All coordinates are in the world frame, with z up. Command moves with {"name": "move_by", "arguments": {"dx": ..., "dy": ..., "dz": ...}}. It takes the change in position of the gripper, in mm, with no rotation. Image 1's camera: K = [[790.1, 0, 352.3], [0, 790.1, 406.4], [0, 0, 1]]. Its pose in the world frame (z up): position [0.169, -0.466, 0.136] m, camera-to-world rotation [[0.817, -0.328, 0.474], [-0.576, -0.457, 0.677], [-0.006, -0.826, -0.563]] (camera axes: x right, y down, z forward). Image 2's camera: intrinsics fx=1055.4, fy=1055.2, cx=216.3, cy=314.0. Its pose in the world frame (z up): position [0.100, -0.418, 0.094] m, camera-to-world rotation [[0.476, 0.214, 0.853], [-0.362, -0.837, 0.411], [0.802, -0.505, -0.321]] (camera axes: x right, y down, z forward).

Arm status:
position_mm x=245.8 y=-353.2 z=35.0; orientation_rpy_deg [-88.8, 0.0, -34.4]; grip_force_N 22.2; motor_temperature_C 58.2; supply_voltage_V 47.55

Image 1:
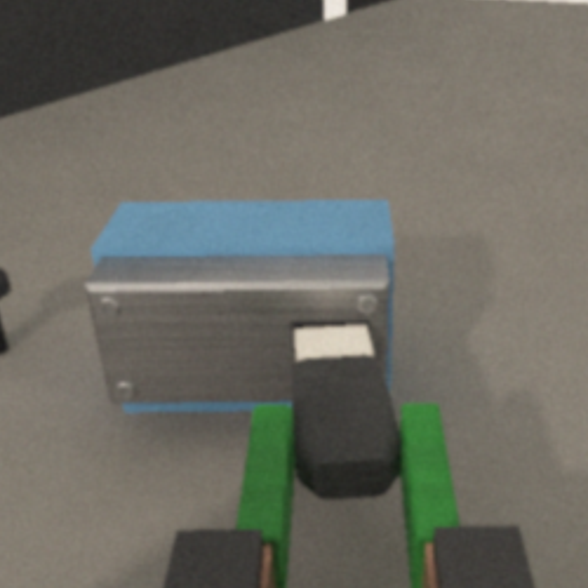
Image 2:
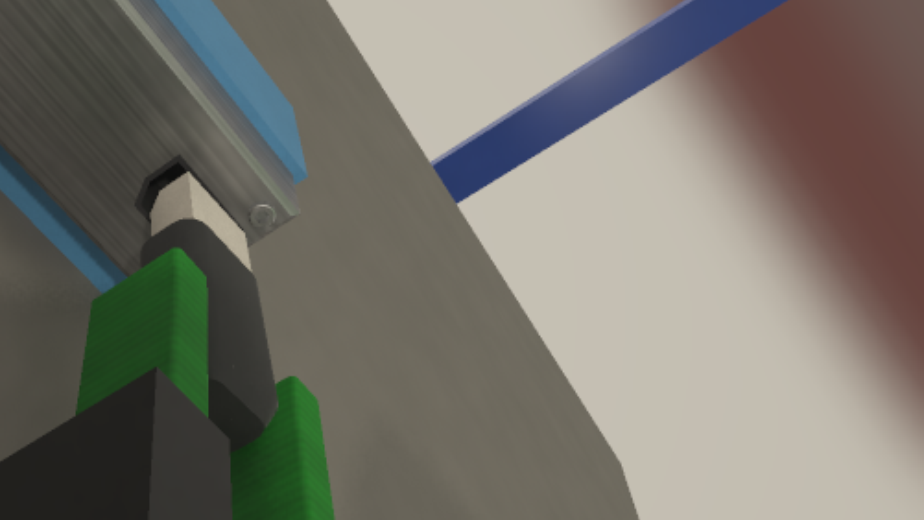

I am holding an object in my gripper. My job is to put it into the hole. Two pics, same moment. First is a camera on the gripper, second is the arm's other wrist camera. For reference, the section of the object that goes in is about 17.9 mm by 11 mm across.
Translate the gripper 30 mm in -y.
{"name": "move_by", "arguments": {"dx": 0.0, "dy": -30.0, "dz": 0.0}}
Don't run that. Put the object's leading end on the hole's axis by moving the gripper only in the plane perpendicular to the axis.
{"name": "move_by", "arguments": {"dx": 0.0, "dy": 0.0, "dz": -2.2}}
